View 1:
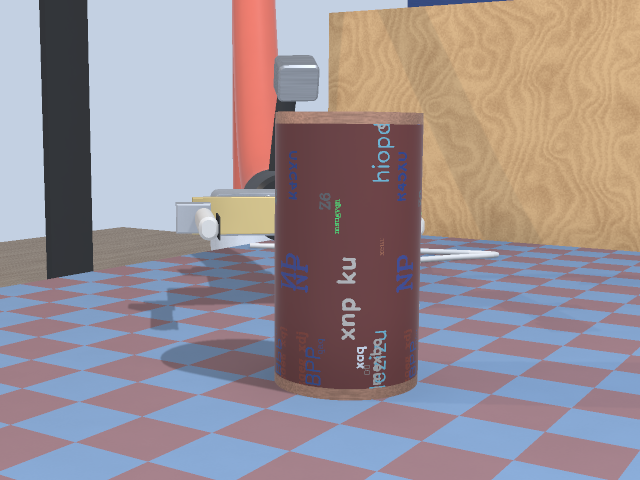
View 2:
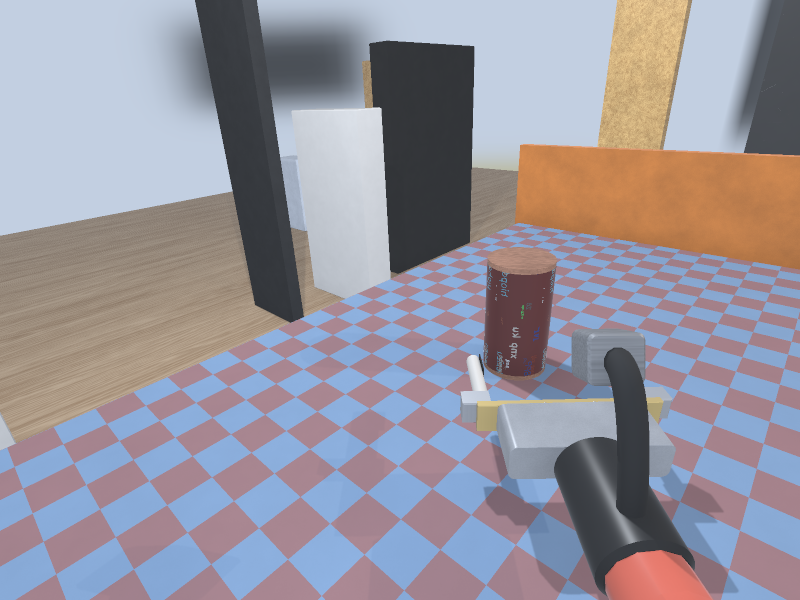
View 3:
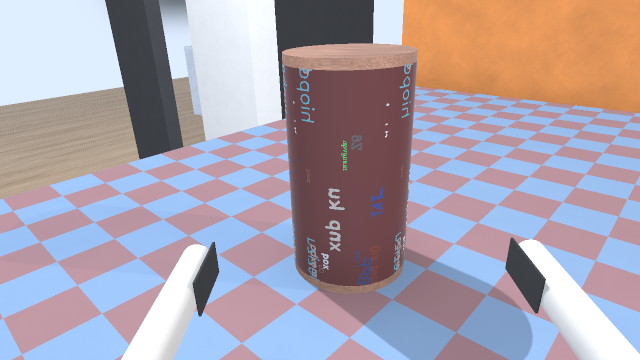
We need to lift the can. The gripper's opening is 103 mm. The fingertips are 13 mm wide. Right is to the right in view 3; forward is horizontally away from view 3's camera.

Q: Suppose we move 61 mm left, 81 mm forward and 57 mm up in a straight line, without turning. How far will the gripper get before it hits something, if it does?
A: About 81 mm
